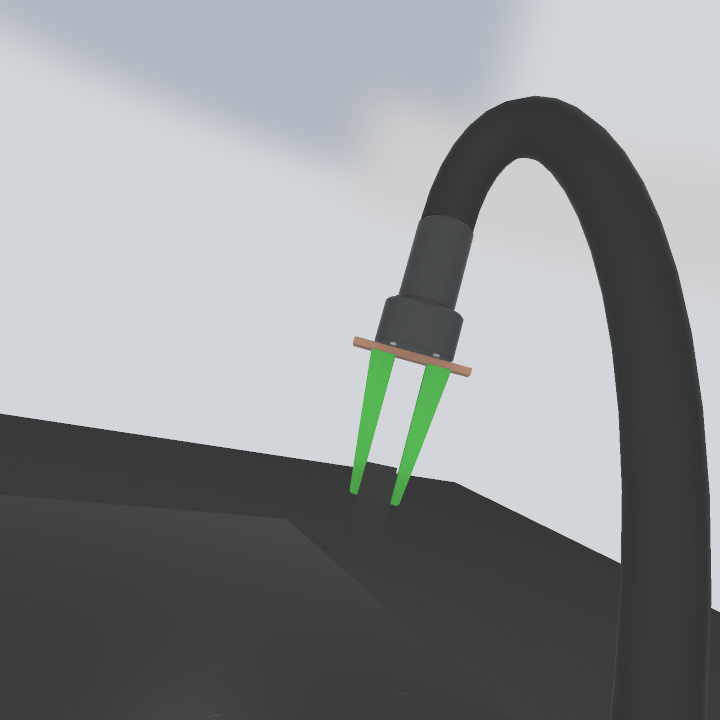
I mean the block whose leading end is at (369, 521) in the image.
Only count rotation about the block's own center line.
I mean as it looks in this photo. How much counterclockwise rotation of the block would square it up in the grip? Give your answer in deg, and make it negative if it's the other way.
-5

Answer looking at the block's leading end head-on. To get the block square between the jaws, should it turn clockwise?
Yes

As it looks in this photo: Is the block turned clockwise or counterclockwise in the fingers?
Counterclockwise

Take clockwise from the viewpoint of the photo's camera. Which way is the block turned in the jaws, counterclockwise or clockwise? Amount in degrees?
5 degrees counterclockwise
